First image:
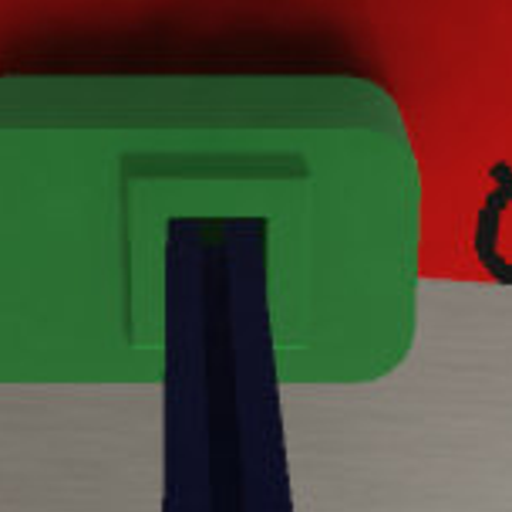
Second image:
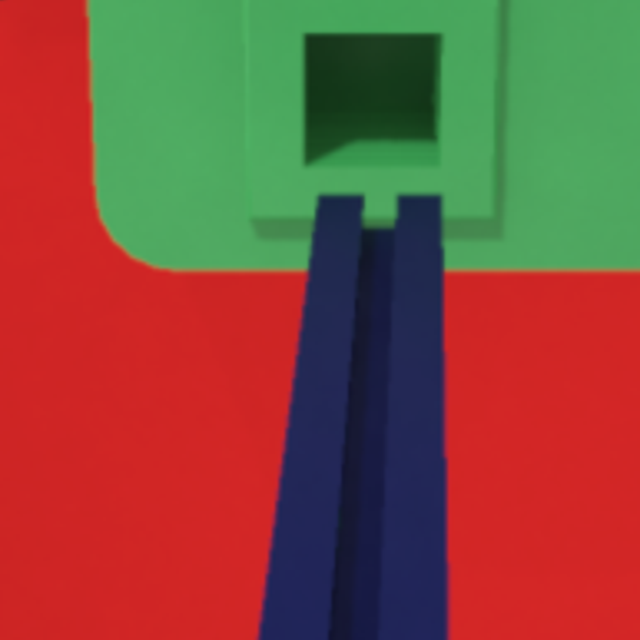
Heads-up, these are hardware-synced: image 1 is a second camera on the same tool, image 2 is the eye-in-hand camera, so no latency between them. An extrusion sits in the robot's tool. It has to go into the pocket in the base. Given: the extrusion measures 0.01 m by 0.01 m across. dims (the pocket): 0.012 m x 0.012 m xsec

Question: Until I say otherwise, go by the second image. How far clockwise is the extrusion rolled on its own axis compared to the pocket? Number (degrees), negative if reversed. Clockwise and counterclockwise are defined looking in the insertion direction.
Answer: 0
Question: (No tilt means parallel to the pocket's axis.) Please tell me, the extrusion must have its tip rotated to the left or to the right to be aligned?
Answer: To the left.
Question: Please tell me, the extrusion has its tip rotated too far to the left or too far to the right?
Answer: Too far to the right.
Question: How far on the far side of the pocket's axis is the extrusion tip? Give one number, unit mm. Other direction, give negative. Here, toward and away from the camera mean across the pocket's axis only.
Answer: 6.8
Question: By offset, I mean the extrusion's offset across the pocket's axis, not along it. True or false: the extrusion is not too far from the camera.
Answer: False
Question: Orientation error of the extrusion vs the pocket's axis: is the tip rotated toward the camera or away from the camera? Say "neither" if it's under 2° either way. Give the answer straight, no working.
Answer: neither
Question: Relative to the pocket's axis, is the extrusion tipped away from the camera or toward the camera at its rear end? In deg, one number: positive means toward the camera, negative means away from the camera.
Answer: 1
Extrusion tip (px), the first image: (212, 263)
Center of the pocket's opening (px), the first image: (218, 264)
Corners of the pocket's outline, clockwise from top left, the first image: (168, 216), (267, 216), (267, 311), (169, 311)
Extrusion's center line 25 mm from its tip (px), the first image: (216, 348)
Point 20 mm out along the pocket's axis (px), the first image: (216, 320)
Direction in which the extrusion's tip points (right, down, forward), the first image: [-0.03, -0.42, 0.91]
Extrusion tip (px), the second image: (379, 253)
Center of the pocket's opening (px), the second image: (372, 101)
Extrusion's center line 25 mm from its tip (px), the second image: (373, 360)
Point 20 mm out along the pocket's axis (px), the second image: (374, 170)
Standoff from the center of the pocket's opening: 20.6 mm
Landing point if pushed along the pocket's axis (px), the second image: (377, 176)
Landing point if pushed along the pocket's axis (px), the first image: (213, 210)
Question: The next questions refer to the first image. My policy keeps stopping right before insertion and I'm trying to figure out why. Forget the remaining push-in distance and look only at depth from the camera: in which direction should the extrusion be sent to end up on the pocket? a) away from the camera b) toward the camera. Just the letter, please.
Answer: a
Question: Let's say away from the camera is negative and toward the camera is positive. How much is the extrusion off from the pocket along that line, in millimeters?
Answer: +6.8 mm
